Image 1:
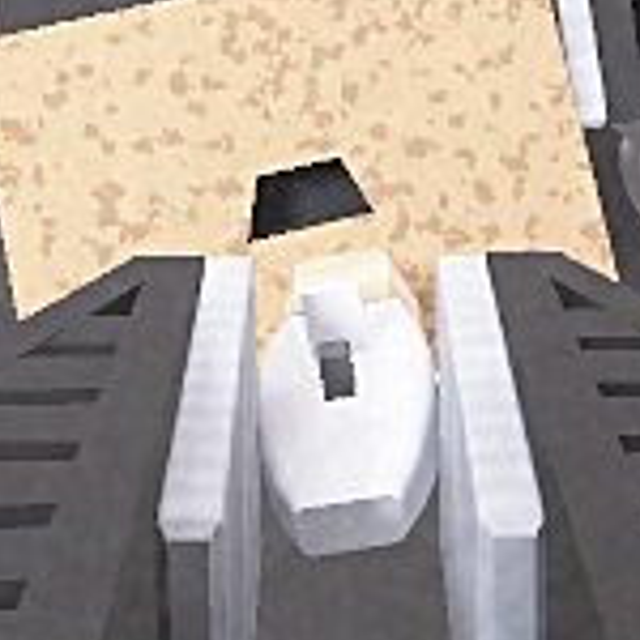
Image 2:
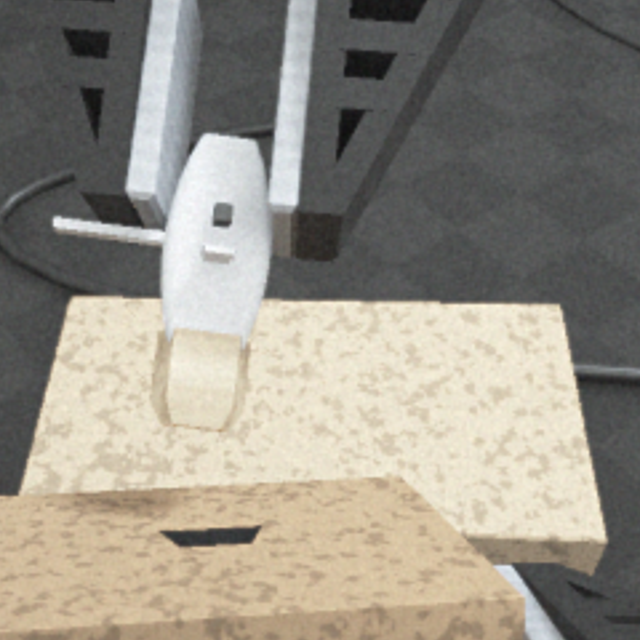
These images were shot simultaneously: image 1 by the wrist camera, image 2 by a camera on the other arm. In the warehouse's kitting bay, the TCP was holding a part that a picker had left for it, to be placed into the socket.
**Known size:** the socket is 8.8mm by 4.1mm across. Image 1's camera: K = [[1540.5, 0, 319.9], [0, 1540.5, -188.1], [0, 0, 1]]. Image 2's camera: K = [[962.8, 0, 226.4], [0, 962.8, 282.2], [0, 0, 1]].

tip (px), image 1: (345, 274)
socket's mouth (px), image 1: (304, 196)
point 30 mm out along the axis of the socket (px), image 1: (355, 244)
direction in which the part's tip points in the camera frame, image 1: [0.01, -0.14, 0.99]
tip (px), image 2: (195, 427)
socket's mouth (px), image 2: (213, 536)
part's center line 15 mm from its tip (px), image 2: (215, 257)
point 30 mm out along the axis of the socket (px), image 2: (206, 166)
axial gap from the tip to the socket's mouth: 8.1 mm
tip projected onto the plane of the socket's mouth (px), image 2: (197, 519)
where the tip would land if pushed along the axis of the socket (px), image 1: (333, 259)
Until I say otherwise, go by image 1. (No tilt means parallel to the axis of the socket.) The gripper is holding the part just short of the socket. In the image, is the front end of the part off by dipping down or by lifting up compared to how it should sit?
up
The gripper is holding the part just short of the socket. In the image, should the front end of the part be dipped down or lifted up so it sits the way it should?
down
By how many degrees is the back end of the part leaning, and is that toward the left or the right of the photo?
5°, toward the left.
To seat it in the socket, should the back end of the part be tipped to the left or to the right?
right
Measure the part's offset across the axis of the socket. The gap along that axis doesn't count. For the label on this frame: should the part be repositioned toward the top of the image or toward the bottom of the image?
Top
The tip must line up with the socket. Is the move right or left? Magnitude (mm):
left, 1.9 mm
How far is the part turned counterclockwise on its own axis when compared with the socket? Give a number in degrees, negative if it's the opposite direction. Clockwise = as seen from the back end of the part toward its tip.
-2
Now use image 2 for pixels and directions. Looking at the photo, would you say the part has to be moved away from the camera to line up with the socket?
No
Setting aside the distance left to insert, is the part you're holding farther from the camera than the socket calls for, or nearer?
Farther
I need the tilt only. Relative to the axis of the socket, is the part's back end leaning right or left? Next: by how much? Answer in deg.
right, 8°
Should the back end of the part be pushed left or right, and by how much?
Left, 8°
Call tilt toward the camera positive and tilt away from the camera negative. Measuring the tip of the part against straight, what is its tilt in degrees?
+17°
